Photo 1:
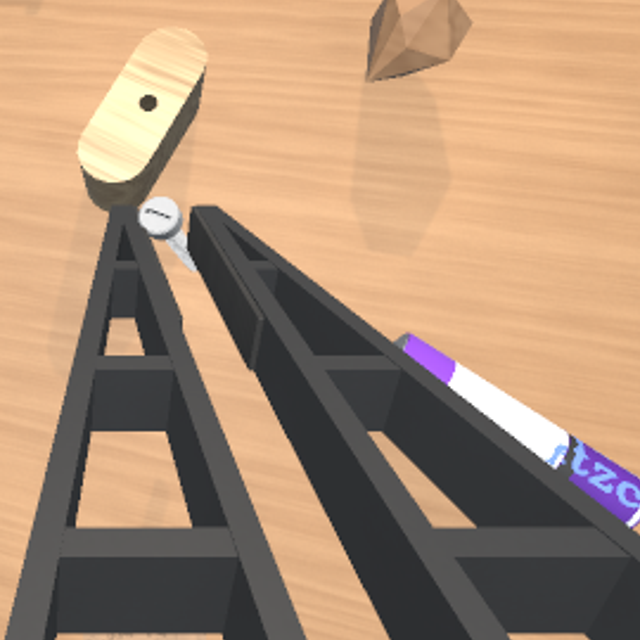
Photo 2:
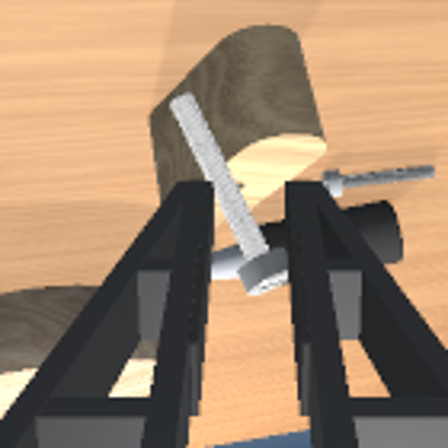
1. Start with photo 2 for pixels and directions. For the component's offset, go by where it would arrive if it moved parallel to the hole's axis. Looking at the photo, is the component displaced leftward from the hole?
Yes

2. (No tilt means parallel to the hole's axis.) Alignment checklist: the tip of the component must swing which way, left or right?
right

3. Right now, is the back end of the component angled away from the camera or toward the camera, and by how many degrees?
Away from the camera, 4.4 degrees

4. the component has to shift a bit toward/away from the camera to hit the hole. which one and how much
away, 42 mm

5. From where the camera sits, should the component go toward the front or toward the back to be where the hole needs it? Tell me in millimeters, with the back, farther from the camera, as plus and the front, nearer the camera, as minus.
+42 mm

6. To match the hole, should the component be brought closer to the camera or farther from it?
Farther
